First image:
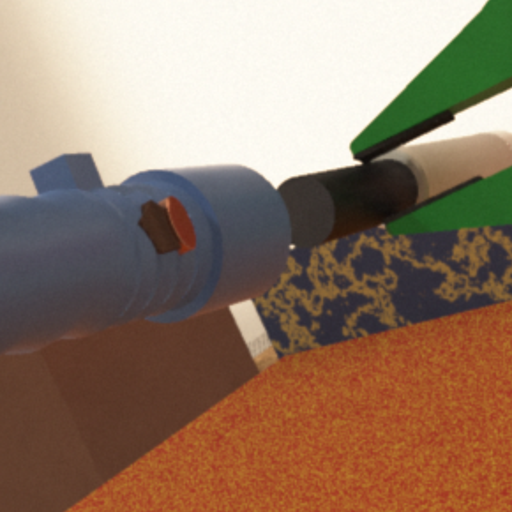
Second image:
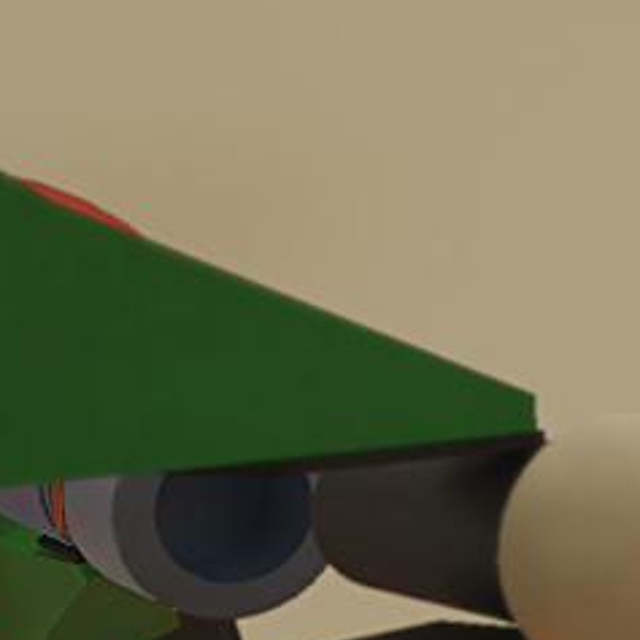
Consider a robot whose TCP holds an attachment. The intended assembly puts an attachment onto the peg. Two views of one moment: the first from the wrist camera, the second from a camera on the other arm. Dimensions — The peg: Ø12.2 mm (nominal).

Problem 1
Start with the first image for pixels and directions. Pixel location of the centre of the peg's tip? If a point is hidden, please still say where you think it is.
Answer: (302, 211)

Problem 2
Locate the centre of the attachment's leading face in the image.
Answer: (232, 232)

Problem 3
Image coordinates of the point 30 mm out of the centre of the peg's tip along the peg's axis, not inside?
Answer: (198, 238)

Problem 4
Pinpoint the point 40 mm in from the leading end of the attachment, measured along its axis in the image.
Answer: (26, 271)

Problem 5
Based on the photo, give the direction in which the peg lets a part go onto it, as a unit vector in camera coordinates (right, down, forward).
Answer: [0.44, -0.11, 0.89]

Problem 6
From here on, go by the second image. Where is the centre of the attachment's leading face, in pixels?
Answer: (236, 509)

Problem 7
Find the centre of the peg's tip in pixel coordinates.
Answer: (391, 511)

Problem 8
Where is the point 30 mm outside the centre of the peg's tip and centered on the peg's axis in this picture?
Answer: (263, 491)

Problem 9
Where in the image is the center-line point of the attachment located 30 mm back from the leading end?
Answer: (141, 482)

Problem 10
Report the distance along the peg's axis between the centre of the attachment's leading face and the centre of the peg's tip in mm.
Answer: 27 mm

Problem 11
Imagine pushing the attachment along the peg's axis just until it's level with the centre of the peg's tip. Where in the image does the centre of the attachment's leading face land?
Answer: (348, 529)

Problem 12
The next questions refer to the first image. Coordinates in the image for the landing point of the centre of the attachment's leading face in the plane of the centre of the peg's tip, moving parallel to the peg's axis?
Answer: (320, 209)

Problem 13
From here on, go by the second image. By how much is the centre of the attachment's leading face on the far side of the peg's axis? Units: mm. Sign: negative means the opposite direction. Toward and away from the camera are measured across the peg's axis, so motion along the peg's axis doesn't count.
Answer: -3

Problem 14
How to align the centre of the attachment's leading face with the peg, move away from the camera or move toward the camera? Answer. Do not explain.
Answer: Away

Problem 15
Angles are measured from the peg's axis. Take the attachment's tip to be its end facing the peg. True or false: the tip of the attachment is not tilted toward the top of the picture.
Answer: True

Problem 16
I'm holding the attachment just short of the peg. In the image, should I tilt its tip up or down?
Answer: Up

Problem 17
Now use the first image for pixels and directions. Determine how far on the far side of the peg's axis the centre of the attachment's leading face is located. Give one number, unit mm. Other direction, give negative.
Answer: -4

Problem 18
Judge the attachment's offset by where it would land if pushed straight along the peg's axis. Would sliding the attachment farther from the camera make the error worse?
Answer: No
